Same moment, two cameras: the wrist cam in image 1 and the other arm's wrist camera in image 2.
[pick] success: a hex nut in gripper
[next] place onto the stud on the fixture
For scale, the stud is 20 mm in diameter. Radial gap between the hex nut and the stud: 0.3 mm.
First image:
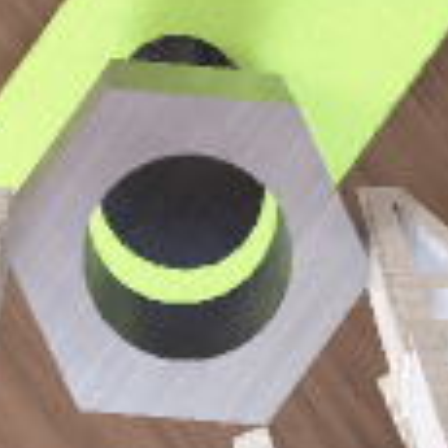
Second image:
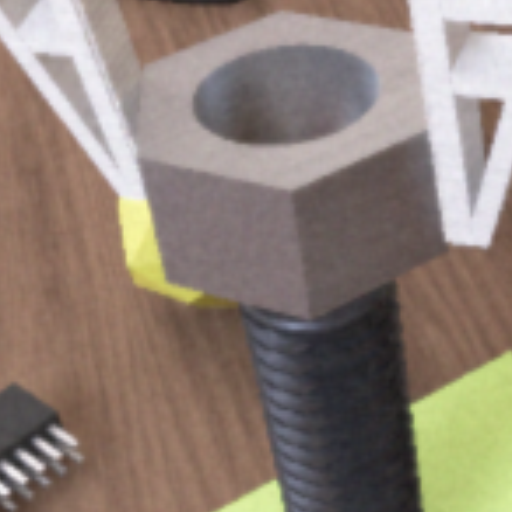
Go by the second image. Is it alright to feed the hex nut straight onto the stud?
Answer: Yes. It's lined up and straight, so push it straight on.
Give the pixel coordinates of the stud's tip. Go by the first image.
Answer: (181, 188)
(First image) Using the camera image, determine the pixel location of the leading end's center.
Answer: (182, 210)
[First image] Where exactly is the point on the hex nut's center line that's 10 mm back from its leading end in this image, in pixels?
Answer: (185, 237)
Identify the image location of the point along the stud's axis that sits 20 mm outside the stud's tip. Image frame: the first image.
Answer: (183, 239)
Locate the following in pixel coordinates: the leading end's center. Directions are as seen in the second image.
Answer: (304, 221)
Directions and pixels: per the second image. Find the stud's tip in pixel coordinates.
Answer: (314, 275)
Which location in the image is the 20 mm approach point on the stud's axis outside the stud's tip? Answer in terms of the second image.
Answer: (290, 132)
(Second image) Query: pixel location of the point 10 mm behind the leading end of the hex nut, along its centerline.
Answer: (294, 148)
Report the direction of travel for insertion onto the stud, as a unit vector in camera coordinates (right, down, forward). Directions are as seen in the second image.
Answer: [0.11, 0.70, 0.71]
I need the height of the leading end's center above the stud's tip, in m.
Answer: 0.0081 m
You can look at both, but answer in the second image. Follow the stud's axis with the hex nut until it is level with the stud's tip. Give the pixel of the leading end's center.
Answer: (313, 276)
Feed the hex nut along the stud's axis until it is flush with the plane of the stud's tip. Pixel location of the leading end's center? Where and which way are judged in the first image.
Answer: (181, 190)
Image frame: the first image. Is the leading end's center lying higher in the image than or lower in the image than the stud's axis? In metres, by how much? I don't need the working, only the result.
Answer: Lower, 0.0003 m
